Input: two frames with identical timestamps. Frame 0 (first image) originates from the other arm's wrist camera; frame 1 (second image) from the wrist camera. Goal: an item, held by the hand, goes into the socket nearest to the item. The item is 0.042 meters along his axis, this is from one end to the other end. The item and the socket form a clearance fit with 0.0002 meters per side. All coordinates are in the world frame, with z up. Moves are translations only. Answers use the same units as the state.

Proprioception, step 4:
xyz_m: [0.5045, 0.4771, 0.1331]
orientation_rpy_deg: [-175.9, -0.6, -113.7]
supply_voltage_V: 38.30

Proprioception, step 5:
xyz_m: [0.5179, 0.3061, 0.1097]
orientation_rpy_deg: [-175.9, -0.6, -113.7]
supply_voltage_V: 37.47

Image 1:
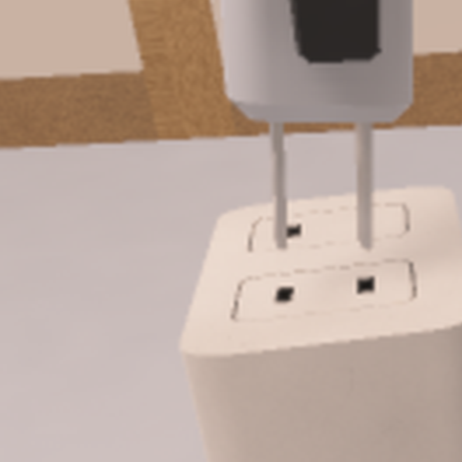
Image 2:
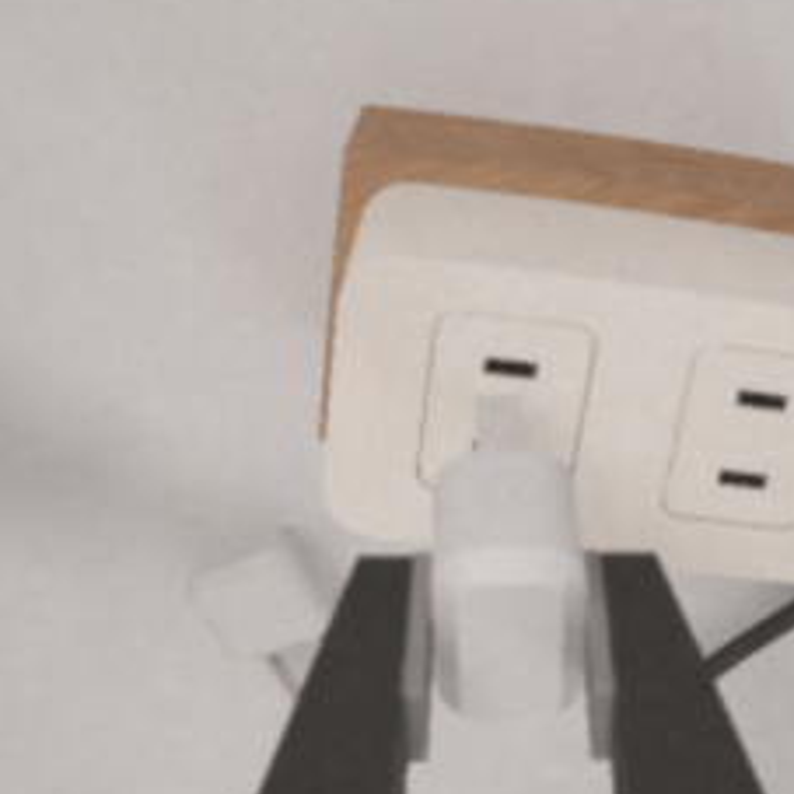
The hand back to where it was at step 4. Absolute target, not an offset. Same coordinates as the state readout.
[0.5045, 0.4771, 0.1331]
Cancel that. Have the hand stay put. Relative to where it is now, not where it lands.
[0.0000, 0.0000, 0.0000]
